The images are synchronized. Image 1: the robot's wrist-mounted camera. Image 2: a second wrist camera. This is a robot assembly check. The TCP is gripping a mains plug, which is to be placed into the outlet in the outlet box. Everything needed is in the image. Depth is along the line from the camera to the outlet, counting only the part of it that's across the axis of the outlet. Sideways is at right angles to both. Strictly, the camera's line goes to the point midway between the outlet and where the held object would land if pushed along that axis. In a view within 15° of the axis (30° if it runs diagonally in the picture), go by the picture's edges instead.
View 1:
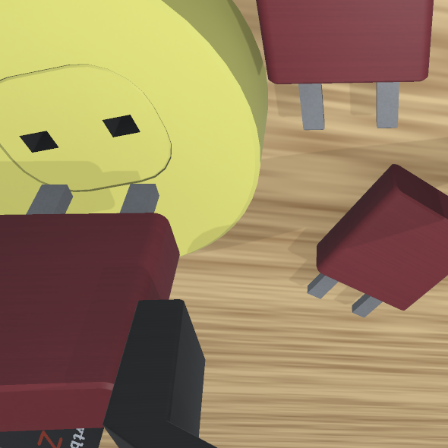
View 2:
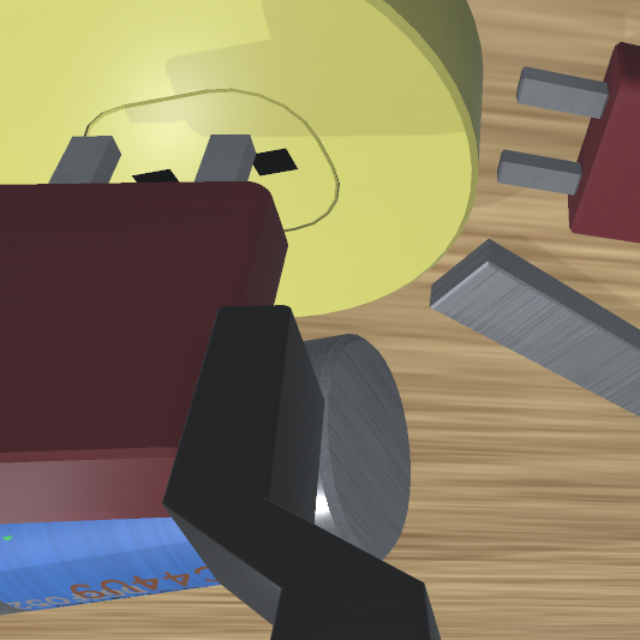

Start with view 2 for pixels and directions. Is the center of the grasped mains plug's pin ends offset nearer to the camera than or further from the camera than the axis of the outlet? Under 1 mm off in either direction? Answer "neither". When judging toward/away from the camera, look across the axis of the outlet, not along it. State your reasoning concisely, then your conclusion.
View 2: leading end at (166, 142), outlet at (215, 172)
View 1: leading end at (102, 189), outlet at (80, 134)
Let g be the gap along the axis, d the offset away from view 2's camera, and s the offset to the right in view 2
s ≈ -8.7 mm
In view 2 it looks -2.1 mm out along the axis: 0.7 g + 0.71 d + 0.02 s = -2.1
In view 1 it looks 10.2 mm out along the axis: 0.64 g - 0.76 d + 0.1 s = 10.2
Solving: g = 6.5 mm, d = -9.1 mm
Answer: Nearer

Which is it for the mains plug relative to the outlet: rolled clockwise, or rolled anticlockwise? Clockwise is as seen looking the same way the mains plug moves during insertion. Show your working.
Across its leading end, its midline runs from (78, 143) to (253, 141)
Matched to the outlet, that would run from (87, 157) to (247, 128)
So it's rolled about 12° clockwise
Answer: Clockwise
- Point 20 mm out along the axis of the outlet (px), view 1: (54, 184)
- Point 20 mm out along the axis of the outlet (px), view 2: (188, 251)
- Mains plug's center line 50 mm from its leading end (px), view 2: (66, 389)
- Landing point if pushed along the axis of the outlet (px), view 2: (176, 118)
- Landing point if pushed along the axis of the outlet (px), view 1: (108, 173)
